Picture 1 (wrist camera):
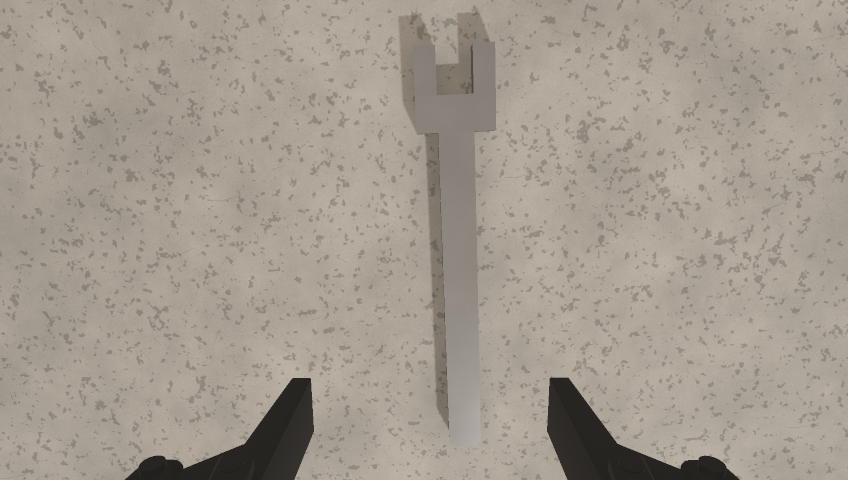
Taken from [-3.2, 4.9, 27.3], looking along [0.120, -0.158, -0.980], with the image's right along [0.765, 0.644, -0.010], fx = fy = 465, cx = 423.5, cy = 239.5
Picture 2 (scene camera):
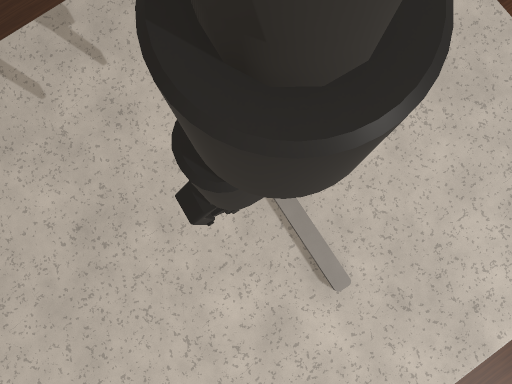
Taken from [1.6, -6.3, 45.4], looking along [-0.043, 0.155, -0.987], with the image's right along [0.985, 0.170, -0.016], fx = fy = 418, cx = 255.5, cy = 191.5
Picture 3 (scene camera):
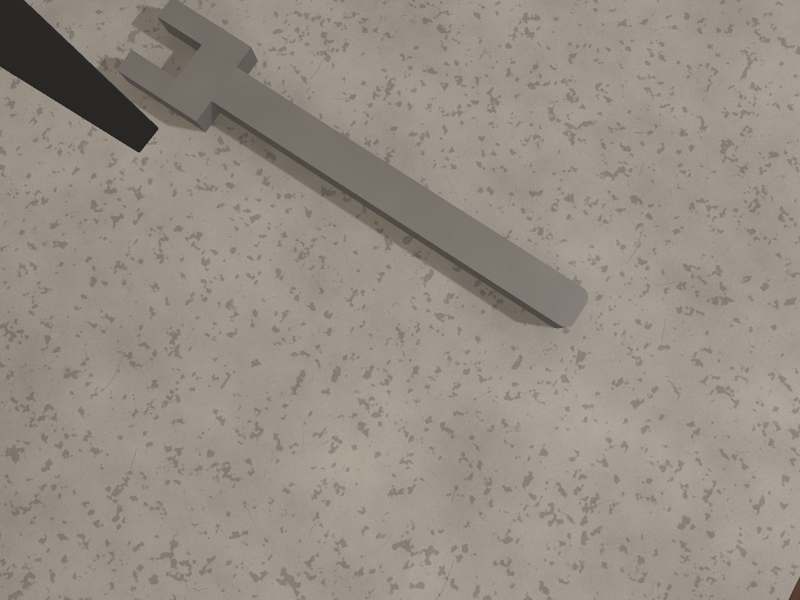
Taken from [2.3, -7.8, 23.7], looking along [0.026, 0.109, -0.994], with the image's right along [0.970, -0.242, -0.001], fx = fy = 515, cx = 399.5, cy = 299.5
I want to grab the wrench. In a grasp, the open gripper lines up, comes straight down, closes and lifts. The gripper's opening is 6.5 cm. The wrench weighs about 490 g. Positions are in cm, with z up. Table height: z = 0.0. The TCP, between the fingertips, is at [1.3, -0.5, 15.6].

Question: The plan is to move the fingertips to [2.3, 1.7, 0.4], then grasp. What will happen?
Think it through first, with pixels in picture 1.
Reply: Open fingertips: [410, 249] and [520, 249]
Their height above the table: 0.4 cm
Way in: clear.
The fingers overlap it by 0.8 cm from their tips.
Width at the pads: 1.9 cm
Once gripped, the pads press on it head-on.
Weight: about 490 g
Center of mass: [458, 241], 0.6 cm horizontally from the middle of where it's gripped
The pads can hold that.
Answer: It's held firmly, and lifts cleanly.
